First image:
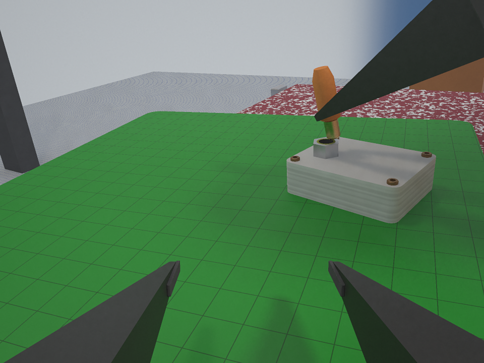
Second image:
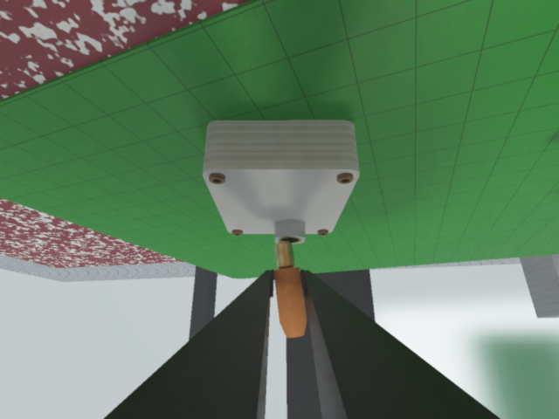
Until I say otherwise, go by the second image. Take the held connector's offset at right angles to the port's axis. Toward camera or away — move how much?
3.7 mm away from the camera.
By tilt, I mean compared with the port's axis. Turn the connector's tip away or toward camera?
away
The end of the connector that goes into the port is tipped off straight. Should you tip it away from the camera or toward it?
away
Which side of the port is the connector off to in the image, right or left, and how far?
Left, 3.6 mm
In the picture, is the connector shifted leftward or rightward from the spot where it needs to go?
It's shifted leftward.
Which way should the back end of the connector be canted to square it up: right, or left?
It should be canted left.
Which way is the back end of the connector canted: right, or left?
It's canted right.
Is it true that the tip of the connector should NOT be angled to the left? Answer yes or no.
yes
